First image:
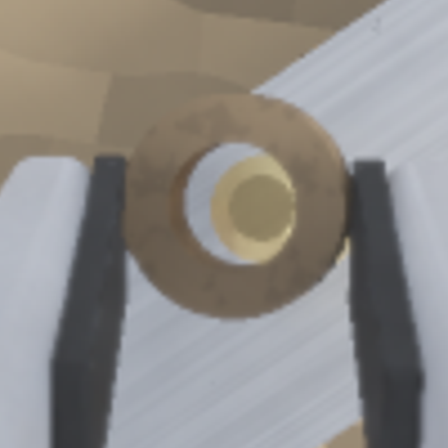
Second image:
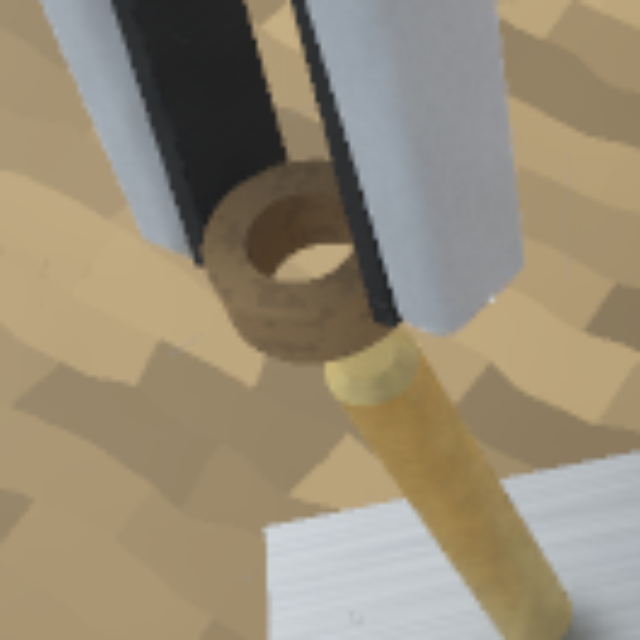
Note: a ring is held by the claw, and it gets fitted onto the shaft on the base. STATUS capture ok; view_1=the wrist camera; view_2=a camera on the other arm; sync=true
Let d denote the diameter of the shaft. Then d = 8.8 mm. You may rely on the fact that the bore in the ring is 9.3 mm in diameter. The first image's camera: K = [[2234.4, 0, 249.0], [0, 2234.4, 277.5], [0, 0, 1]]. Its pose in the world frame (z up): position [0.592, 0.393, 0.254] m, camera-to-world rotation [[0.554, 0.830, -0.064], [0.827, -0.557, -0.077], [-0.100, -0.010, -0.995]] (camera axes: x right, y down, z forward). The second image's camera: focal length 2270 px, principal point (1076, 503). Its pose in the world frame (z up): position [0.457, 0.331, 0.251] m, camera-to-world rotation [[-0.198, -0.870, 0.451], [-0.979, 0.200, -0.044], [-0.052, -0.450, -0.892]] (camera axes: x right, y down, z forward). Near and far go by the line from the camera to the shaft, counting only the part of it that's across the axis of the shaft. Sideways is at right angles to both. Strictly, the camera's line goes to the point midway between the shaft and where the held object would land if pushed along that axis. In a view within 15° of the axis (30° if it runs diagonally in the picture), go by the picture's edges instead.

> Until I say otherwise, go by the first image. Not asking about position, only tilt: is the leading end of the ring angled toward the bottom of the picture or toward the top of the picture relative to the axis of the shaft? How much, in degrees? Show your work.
Leading end at (246, 202)
10 mm back along its center line: (225, 208)
If it were straight, that would be at (231, 196)
The difference has a component of 12.0 px toward the bottom of the picture
At about 14.07 px/mm, that's 12.0 / 14.07 = 0.9 mm
Its tail end leans asin(0.9 / 10) = 5° that way, so its leading end points toward the top of the picture
Answer: 5° up
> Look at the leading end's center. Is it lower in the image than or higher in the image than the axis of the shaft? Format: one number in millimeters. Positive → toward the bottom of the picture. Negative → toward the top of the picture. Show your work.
Leading end at (246, 202), shaft at (261, 208)
Gap along the axis ≈ 11.6 mm
Pushed straight on, it lands at (260, 208)
Its miss has a component of 0.9 px toward the bottom of the picture
Scale that way ≈ 12.4 px/mm
Offset = 0.9 / 12.4 = 0.1 mm
Answer: 0.1
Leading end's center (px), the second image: (323, 286)
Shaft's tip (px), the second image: (366, 354)
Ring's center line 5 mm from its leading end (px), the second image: (308, 252)
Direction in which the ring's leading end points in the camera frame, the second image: [-0.02, 0.50, 0.86]
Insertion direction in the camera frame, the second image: [0.05, 0.45, 0.89]
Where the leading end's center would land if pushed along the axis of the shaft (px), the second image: (367, 354)
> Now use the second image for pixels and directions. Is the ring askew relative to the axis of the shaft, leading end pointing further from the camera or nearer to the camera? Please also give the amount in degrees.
0°
